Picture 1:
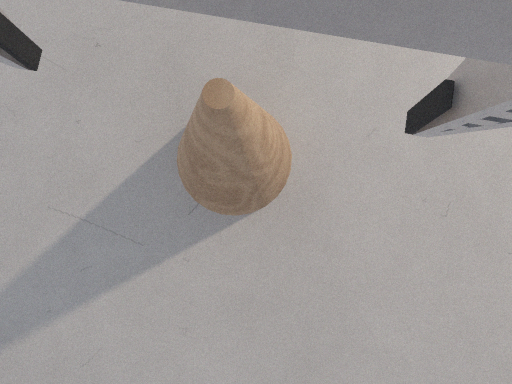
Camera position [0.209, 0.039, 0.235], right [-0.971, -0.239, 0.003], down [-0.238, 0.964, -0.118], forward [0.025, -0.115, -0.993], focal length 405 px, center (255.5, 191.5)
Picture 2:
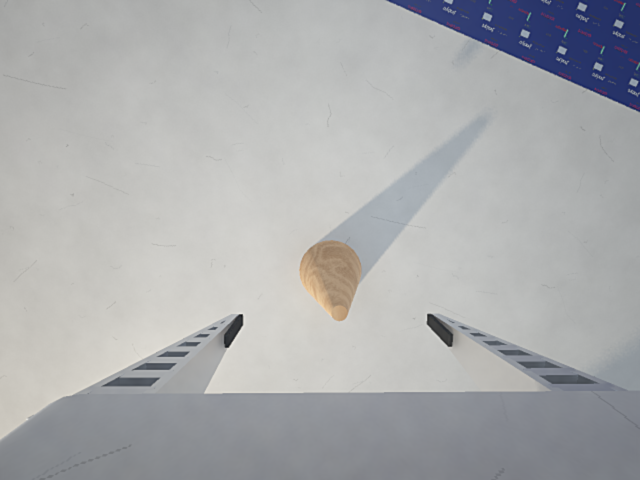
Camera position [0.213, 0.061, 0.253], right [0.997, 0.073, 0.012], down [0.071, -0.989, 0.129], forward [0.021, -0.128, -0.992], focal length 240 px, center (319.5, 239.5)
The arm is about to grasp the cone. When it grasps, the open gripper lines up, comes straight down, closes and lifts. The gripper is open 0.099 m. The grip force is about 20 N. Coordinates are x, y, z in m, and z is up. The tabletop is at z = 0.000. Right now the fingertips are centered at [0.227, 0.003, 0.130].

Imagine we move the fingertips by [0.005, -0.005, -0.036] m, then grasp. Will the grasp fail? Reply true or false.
false
